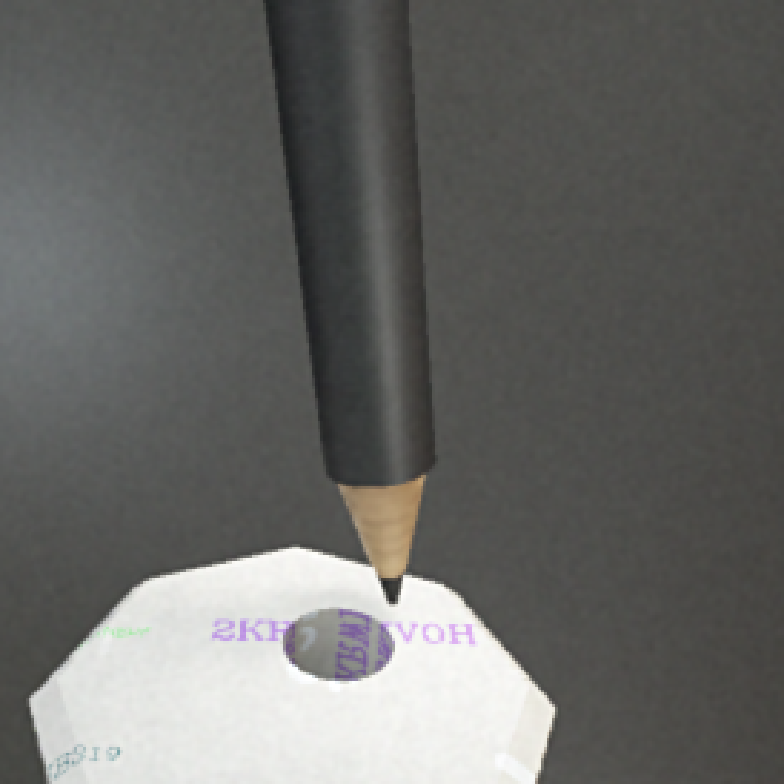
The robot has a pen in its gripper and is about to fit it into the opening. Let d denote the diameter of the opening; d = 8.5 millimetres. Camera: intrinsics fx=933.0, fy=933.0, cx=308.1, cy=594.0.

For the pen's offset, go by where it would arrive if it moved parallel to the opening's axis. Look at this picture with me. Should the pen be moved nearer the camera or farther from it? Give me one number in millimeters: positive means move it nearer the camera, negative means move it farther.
+3.9 mm
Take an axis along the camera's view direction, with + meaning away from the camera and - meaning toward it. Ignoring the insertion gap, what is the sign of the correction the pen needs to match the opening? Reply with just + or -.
-
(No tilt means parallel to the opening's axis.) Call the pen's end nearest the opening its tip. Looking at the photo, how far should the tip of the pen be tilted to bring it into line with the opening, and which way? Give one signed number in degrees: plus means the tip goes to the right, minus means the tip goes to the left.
-9°
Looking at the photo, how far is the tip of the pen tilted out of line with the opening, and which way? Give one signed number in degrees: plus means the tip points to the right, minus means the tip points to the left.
9°
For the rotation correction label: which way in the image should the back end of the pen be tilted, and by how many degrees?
Right, 9°
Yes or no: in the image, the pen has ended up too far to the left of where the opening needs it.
No
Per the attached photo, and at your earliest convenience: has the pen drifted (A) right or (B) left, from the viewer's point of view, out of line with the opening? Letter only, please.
A
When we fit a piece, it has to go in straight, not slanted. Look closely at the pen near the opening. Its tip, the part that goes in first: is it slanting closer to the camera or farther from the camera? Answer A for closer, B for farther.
A
